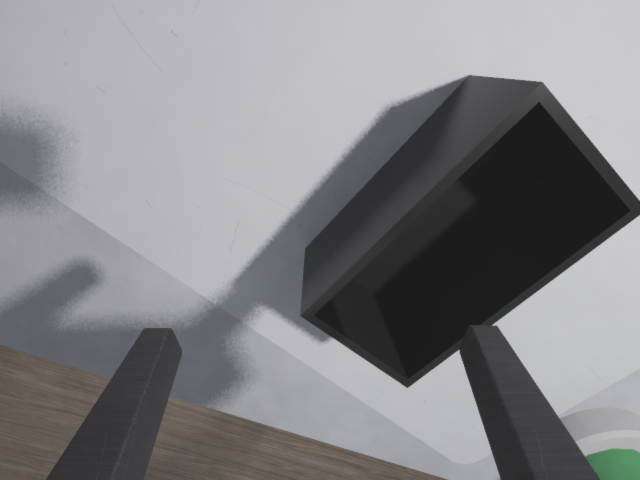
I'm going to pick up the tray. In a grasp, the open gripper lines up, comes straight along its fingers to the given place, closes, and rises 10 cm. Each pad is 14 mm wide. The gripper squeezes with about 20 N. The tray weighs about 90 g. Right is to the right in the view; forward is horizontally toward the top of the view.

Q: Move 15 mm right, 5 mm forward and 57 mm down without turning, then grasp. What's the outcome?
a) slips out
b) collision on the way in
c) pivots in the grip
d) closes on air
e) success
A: e

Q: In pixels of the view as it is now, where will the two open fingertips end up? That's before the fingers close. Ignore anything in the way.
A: (258, 235) and (452, 234)

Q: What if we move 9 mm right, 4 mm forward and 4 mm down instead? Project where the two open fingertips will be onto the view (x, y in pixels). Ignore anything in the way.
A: (211, 320) and (493, 318)

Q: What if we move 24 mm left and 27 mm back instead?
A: (116, 406) and (373, 404)
